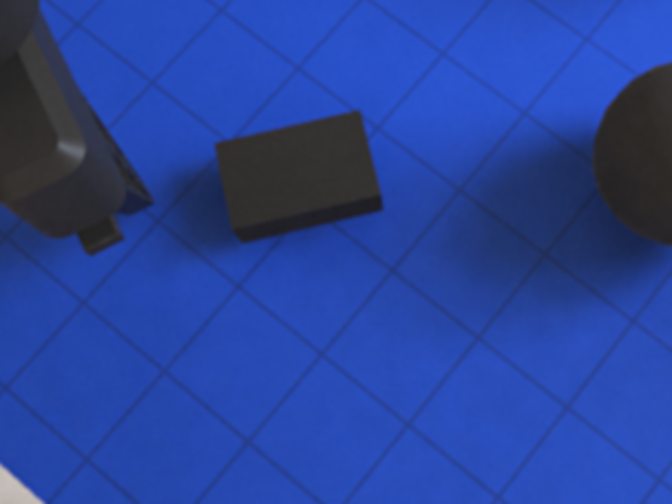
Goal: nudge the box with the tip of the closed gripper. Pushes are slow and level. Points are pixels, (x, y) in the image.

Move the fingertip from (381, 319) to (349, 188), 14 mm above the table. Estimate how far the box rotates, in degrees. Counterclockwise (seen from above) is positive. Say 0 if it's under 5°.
18

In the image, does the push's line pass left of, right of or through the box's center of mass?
Right of it

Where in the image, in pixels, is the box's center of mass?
(300, 177)
